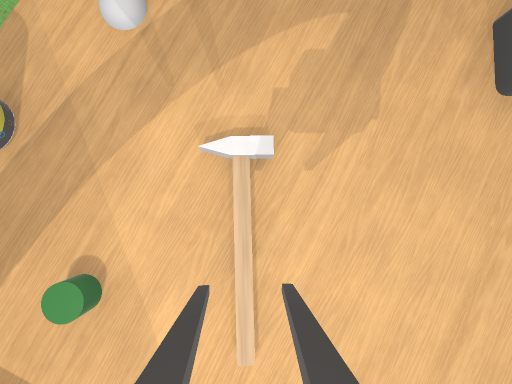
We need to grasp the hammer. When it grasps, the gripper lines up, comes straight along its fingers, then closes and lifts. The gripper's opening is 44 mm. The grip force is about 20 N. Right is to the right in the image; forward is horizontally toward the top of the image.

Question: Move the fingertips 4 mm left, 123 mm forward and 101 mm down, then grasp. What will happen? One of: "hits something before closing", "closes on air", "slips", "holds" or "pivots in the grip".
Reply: closes on air
